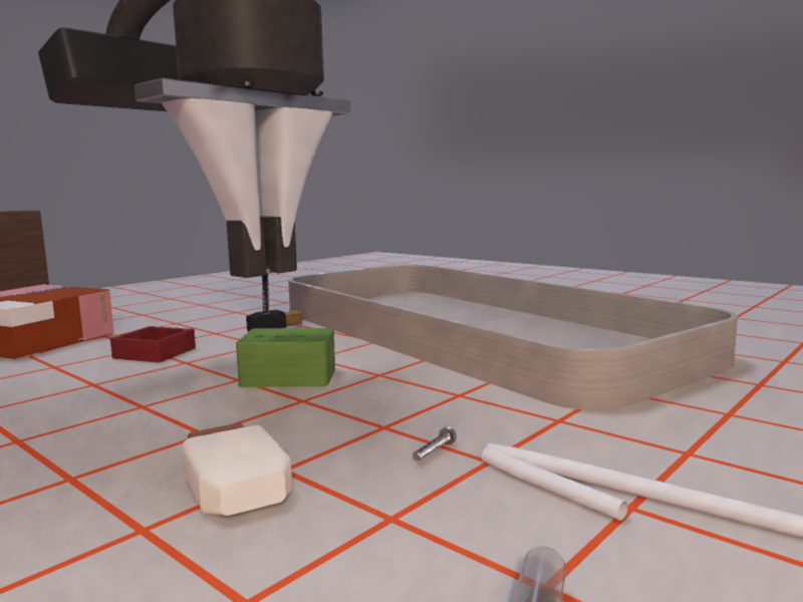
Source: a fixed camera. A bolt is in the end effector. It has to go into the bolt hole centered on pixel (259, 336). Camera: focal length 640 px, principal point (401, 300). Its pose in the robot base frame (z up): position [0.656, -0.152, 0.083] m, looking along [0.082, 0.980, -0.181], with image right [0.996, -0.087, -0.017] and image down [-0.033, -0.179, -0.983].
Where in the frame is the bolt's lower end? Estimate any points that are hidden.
(266, 313)
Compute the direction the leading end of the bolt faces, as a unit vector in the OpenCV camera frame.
[-0.03, 0.97, 0.24]
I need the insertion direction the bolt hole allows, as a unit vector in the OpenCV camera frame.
[0.02, 0.98, 0.18]
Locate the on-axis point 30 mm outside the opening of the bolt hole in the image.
(255, 267)
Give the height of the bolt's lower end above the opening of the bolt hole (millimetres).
10 mm
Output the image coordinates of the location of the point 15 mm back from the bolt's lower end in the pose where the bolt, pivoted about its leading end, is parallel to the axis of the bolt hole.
(264, 278)
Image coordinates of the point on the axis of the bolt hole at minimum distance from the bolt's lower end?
(257, 313)
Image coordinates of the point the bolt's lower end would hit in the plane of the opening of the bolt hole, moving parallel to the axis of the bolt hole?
(267, 336)
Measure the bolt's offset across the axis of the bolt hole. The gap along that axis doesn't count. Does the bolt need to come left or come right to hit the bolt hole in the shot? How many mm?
Left, 3 mm
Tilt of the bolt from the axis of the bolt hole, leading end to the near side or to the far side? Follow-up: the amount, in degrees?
Hard to tell from this view: probably between 5 degrees to the near side and 24 degrees to the far side. I'd look again from closer, or from another side.
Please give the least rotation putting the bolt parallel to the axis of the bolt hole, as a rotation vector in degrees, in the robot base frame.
[-4, -2, 0]
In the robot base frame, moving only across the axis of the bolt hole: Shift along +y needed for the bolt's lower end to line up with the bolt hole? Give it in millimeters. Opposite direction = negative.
1
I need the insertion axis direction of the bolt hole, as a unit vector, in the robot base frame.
[0.00, 0.00, -1.00]
